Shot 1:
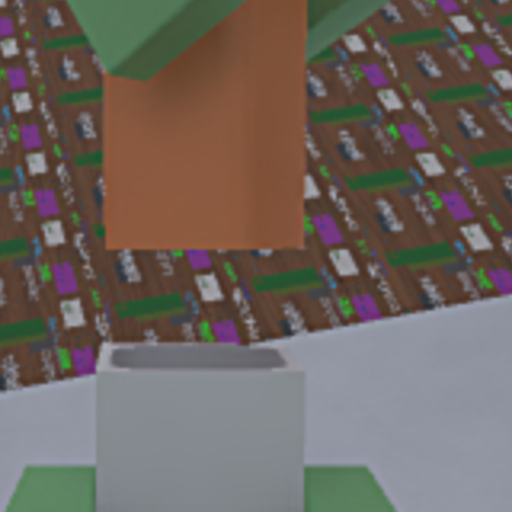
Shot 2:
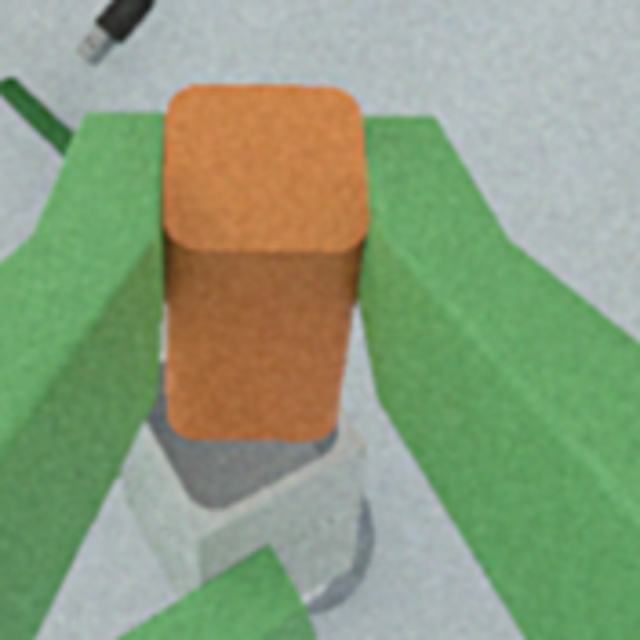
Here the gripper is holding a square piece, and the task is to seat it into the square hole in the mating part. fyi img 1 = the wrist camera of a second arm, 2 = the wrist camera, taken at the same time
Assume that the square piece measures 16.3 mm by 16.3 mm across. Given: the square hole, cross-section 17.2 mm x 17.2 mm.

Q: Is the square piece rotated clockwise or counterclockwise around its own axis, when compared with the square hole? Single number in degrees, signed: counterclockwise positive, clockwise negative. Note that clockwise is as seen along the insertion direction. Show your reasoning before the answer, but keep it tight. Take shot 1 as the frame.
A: Across its tip, its midline runs from (134, 247) to (281, 248)
Matched to the square hole, that would run from (124, 248) to (287, 248)
So it's rolled about 29° clockwise
So: -29
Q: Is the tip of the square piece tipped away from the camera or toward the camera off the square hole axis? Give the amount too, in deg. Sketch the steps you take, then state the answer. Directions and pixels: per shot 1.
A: If it were straight, the square piece would be seen about 87° from end-on
It's seen about 89° from end-on
Its tail end leans 89 - 87 = 2° away from the camera, so its tip points toward the camera
So: 2° toward
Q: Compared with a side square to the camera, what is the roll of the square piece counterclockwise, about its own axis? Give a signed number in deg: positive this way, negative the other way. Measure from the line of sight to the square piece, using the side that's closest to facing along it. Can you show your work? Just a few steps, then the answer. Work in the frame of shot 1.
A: Across its tip, its midline runs from (134, 247) to (281, 248)
Square to the camera, that would run from (124, 248) to (287, 248)
So it's rolled about 27° clockwise
So: -27
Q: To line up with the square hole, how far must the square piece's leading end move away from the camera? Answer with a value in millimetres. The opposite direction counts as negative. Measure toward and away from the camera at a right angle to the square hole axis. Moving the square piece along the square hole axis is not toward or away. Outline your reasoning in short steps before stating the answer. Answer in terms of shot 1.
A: Shot 1: tip at (205, 248), square hole at (196, 357)
Shot 2: tip at (252, 361), square hole at (235, 410)
Let g be the gap along the axis, d the offset away from shot 1's camera, and s the offset to the right in shot 1
s ≈ 0.8 mm
In shot 1 it looks 10.9 mm out along the axis: 0.99 g + 0.13 d = 10.9
In shot 2 it looks 1.7 mm across the axis (right is positive): 0.9 d + 0.44 s = 1.7
Solving: g = 10.8 mm, d = 1.5 mm
So: -1.5
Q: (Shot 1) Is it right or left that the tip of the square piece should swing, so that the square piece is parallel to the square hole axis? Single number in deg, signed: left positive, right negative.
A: 0
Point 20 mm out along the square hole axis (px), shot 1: (198, 154)
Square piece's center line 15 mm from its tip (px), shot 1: (206, 95)
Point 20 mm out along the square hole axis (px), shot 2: (234, 314)
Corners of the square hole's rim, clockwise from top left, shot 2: (123, 380), (266, 307), (351, 441), (202, 523)
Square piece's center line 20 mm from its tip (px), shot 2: (259, 250)
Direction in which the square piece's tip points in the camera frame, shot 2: [-0.01, 0.66, 0.75]
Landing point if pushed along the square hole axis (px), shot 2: (251, 411)
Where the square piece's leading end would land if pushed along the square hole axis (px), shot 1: (204, 355)
